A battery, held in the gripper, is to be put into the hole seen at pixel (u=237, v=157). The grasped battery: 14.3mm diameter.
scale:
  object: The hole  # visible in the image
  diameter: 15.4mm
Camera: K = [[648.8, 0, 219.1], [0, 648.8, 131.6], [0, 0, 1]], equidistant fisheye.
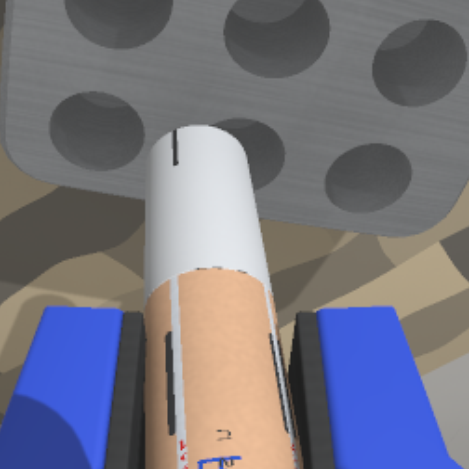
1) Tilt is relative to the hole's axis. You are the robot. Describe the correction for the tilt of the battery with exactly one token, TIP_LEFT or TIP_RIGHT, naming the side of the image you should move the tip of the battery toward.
TIP_RIGHT
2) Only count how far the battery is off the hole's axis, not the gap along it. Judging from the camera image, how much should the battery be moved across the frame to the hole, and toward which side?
6.3 mm toward the right
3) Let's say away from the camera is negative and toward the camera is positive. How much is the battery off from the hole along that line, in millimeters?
+7.6 mm
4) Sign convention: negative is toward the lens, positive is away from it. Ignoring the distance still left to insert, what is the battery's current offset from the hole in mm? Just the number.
-7.6
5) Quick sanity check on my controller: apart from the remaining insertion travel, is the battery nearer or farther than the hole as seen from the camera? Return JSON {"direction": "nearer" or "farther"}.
{"direction": "nearer"}
